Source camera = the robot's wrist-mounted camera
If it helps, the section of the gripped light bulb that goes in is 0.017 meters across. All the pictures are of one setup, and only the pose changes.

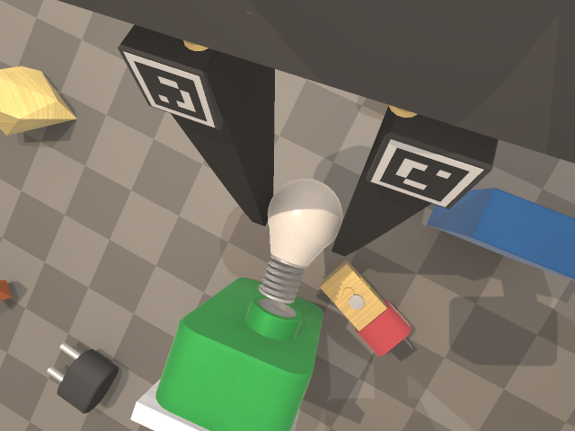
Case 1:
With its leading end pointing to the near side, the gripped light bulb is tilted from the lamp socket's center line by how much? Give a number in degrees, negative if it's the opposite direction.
2
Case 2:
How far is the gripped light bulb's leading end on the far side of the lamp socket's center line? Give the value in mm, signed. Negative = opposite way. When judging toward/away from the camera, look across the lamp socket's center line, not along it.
-3
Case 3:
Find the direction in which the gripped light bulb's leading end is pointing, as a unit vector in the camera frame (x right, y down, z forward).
[-0.34, 0.94, 0.06]

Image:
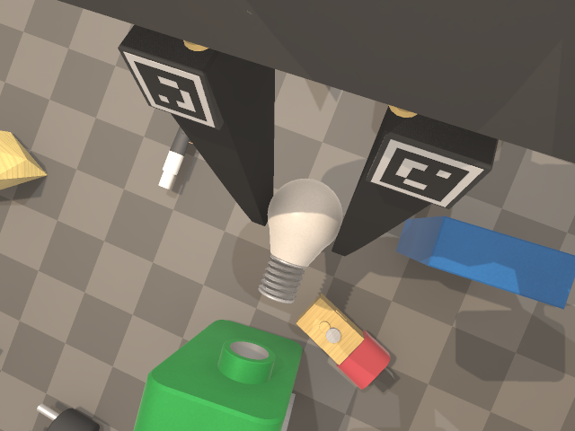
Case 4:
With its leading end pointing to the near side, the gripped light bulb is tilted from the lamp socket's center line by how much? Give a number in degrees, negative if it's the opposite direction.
-3
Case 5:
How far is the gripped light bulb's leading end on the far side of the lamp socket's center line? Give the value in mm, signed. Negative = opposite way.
-2
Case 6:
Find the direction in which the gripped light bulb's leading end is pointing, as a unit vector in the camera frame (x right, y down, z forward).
[-0.34, 0.94, 0.06]

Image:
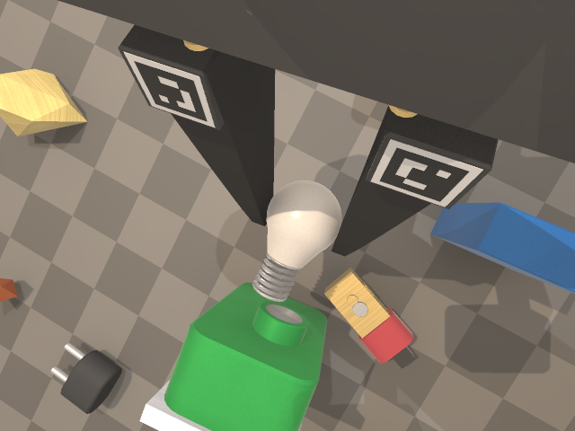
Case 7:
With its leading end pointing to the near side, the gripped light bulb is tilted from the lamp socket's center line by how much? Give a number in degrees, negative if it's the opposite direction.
-5
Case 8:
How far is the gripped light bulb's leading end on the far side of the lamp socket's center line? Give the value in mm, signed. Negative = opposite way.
-3
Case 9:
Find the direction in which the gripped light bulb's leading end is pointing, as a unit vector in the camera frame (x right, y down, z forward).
[-0.41, 0.89, 0.19]

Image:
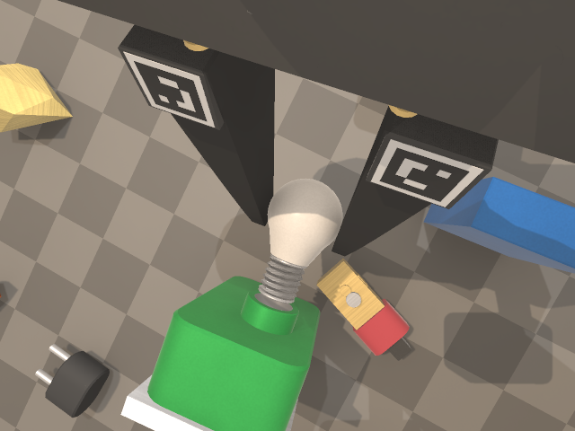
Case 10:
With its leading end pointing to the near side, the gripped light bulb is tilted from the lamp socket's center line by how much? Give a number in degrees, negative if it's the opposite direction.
0
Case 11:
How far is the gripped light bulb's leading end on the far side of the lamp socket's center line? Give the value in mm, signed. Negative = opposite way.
0
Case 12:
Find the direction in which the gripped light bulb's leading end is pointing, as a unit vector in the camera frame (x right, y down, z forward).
[-0.34, 0.94, 0.06]

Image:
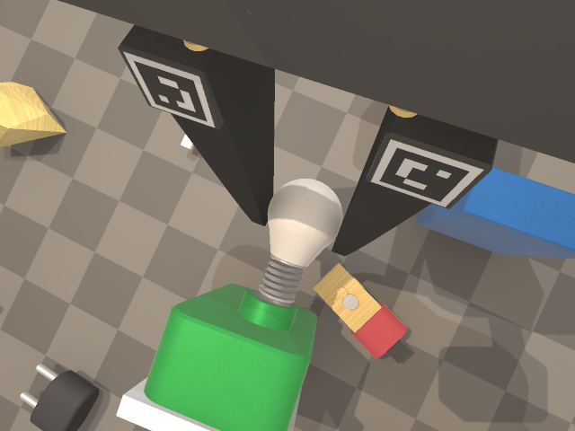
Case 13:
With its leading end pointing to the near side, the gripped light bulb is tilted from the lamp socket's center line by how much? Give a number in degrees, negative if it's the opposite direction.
-5
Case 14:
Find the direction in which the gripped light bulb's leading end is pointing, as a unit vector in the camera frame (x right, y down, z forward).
[-0.34, 0.94, 0.06]

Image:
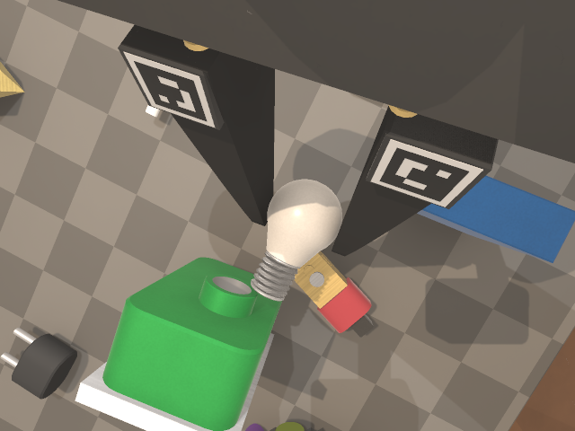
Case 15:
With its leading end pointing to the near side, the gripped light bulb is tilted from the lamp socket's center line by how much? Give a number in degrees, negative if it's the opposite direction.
0
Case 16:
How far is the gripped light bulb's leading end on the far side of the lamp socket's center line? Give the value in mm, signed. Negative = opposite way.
1
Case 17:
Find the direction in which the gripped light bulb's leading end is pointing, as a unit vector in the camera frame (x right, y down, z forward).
[-0.44, 0.89, 0.11]

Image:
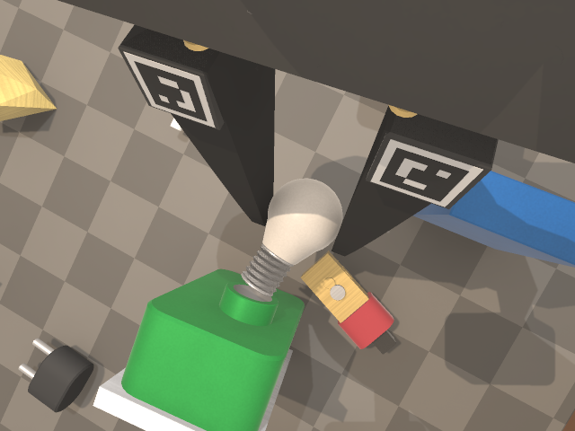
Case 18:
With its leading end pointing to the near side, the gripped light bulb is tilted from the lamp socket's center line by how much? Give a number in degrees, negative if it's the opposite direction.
0
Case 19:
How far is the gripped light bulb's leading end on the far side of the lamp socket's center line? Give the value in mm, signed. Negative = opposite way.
2
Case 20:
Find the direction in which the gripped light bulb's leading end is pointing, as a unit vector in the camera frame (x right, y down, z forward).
[-0.57, 0.82, 0.05]

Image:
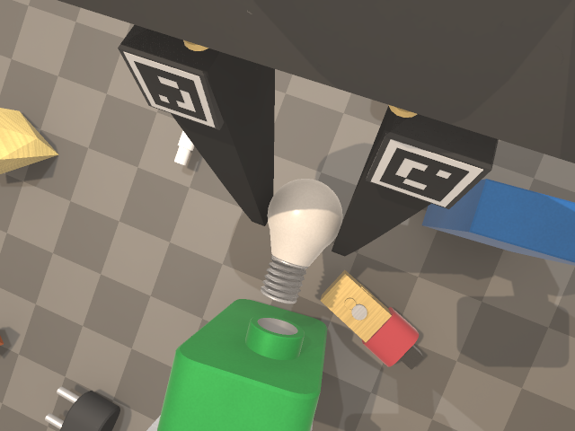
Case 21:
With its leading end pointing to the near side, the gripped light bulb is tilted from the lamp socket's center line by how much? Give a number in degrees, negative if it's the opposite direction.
-1
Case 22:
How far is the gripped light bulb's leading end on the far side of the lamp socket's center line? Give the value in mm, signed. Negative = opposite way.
4
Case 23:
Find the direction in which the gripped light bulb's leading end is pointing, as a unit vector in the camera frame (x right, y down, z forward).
[-0.31, 0.95, 0.06]
